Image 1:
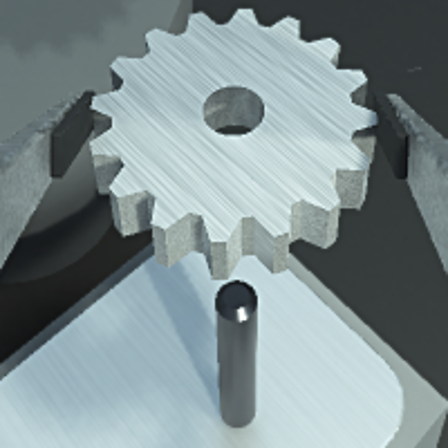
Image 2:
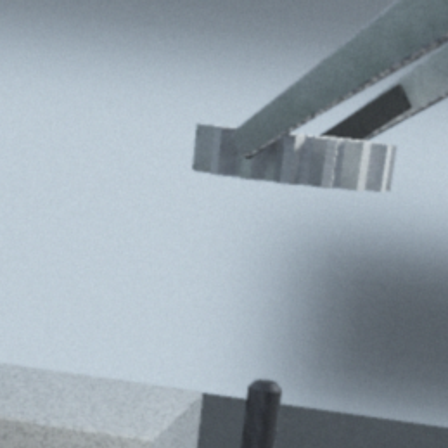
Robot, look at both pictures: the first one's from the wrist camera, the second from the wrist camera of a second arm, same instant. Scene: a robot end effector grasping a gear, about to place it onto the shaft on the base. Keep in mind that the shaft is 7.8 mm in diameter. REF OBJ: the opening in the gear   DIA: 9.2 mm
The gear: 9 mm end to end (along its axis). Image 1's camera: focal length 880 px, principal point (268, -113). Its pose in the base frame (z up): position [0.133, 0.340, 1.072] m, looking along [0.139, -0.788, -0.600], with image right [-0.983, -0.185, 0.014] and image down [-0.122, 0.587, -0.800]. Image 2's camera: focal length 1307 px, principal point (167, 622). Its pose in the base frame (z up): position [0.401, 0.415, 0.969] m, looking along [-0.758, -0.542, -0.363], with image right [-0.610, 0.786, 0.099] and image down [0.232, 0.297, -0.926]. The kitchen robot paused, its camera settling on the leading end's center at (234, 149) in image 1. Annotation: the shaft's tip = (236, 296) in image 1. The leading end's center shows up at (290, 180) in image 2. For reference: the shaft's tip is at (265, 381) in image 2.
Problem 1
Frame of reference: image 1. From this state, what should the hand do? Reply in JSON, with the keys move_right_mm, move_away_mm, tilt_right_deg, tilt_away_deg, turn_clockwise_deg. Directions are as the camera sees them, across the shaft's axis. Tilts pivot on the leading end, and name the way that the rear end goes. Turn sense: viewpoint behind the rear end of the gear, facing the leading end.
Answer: {"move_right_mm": 0.0, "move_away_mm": -0.2, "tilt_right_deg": 0, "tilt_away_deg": 0, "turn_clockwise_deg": 0}
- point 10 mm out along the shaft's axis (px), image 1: (235, 266)
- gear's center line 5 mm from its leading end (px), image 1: (233, 128)
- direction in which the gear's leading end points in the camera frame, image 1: [-0.01, 0.80, 0.60]
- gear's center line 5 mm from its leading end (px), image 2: (293, 155)
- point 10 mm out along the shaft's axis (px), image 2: (271, 336)
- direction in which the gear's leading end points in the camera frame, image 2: [-0.10, 0.93, 0.36]
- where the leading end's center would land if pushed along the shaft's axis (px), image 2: (265, 381)
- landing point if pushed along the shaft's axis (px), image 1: (236, 295)
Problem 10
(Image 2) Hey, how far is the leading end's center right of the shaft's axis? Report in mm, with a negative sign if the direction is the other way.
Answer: -0.2
